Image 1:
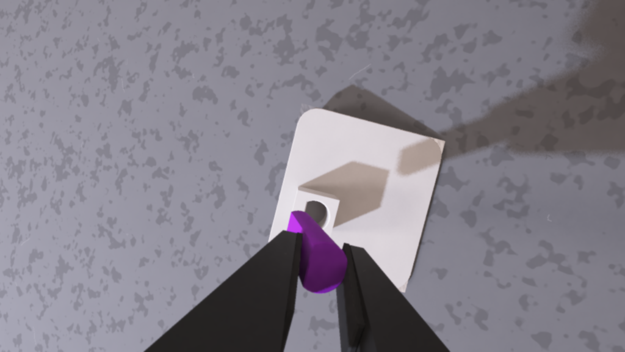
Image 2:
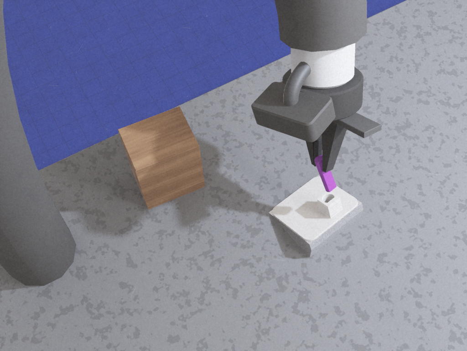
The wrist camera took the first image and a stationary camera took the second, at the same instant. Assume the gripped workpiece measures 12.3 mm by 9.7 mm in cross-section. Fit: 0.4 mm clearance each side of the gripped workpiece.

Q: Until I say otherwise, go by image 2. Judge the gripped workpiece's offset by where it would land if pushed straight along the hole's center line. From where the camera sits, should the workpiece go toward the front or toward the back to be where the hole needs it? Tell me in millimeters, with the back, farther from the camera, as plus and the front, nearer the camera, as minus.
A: +3.9 mm

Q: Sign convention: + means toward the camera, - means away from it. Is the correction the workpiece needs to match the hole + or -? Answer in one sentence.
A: The correction is -.

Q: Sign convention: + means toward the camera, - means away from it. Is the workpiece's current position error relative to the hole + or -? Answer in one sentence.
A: The error is +.

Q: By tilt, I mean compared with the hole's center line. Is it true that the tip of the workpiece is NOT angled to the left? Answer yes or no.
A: yes

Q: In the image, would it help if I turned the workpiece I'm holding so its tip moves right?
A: No

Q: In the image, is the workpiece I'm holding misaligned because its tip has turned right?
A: Yes

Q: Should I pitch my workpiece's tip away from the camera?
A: Yes.

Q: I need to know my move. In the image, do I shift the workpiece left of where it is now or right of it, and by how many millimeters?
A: Left of it, 5.3 mm

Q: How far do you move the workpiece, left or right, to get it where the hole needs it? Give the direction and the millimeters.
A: 5.3 mm left

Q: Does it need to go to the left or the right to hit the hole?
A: left
